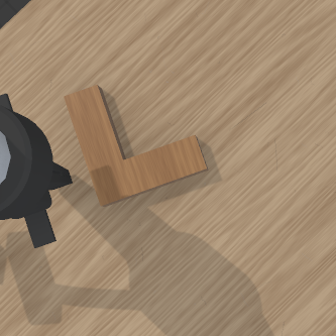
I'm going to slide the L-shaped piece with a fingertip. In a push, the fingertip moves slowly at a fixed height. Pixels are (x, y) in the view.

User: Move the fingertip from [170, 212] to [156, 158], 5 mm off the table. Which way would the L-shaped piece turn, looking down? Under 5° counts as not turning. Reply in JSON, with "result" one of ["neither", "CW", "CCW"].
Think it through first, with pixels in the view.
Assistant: In the view, it goes mostly up.
The center of mass is at [126, 153].
The push's line passes right of the center of mass.
Pushing up, right of the center of mass, turns it counterclockwise.
Answer: {"result": "CCW"}
